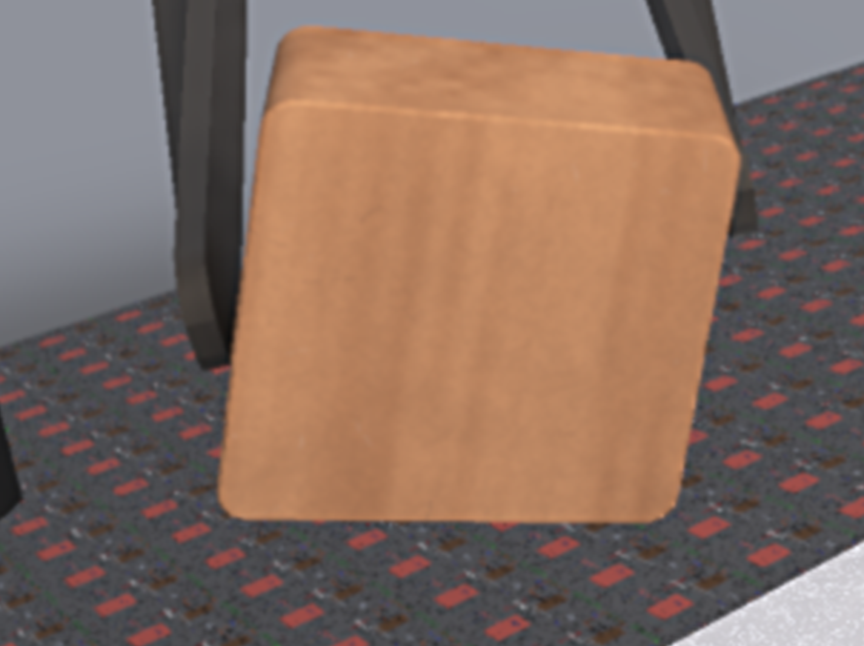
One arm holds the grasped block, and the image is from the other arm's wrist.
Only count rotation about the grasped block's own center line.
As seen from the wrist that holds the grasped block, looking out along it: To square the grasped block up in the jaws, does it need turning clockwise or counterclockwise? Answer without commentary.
clockwise
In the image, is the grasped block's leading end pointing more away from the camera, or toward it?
toward
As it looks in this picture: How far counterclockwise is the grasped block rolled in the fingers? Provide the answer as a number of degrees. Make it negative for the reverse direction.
-19
